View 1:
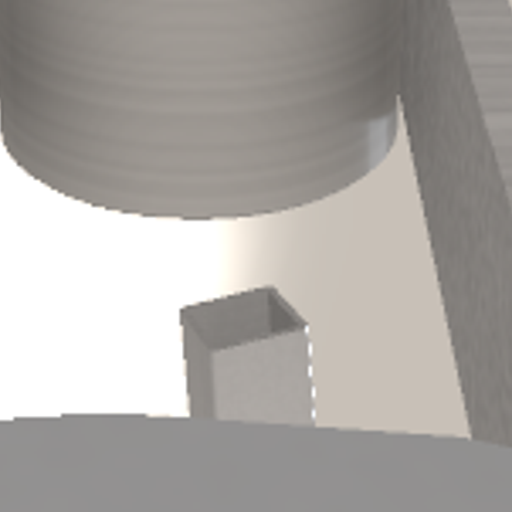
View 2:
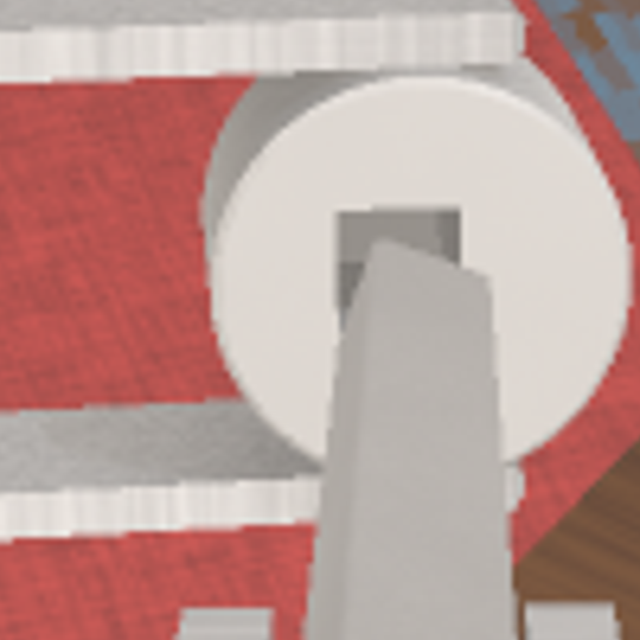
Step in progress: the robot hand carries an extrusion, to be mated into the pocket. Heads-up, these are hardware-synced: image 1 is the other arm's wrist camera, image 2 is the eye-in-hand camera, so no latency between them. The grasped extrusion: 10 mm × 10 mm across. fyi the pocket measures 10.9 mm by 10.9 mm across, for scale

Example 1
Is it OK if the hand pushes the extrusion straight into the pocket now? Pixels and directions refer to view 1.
Not yet. Swing the extrusion's rear end 4.8 deg to the left and 5.4 deg further from the camera, pivoting on its tip. Roll it 20.1 deg anticlockwise, as seen from its rear end. Move the extrusion 2 mm to the left. Then push it straight in.

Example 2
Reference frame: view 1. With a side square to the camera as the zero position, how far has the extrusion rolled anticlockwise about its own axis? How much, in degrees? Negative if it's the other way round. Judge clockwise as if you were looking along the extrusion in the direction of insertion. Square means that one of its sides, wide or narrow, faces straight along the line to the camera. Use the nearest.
-18.1
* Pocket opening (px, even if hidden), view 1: [218, 135]
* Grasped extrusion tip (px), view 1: [242, 317]
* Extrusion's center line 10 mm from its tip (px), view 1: [250, 410]
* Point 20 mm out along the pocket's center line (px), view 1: [218, 322]
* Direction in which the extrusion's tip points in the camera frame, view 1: [-0.08, -0.96, -0.26]
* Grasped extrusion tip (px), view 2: [413, 314]
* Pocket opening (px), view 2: [399, 270]
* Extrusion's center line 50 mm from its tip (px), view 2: [409, 491]
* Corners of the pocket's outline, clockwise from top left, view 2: [335, 210], [461, 206], [462, 328], [338, 332]
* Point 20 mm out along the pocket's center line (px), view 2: [420, 344]
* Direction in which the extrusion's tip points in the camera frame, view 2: [0.00, -0.39, 0.92]
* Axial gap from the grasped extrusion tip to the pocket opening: 19 mm
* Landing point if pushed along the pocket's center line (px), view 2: [393, 244]
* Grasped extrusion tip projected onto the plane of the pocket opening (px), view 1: [243, 137]

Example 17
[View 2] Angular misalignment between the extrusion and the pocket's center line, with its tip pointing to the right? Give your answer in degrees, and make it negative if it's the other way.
+4.0

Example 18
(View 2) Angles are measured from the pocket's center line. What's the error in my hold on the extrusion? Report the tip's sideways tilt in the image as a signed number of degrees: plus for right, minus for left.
4.0°

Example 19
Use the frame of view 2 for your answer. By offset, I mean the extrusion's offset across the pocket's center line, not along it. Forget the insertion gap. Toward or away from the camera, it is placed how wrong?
Too much toward the camera
